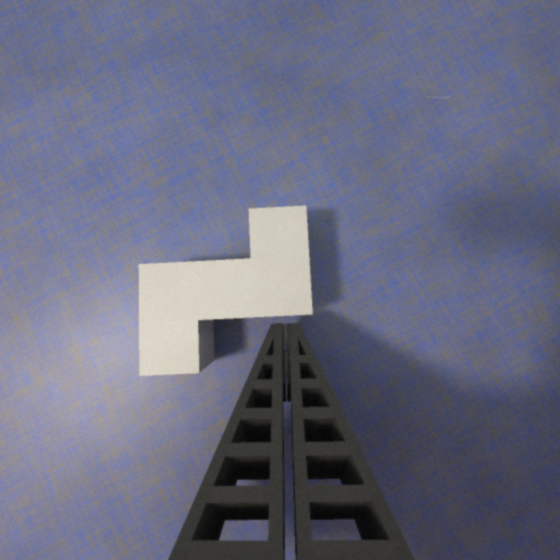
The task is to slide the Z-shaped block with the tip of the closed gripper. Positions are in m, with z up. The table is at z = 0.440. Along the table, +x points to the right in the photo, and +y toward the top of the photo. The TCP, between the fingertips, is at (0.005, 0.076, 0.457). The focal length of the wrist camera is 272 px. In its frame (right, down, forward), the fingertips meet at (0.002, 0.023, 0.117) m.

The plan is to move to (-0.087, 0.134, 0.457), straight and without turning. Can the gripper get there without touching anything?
No

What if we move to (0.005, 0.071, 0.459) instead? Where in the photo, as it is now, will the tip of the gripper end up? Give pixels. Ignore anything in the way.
(285, 347)

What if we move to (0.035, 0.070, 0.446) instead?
(348, 344)
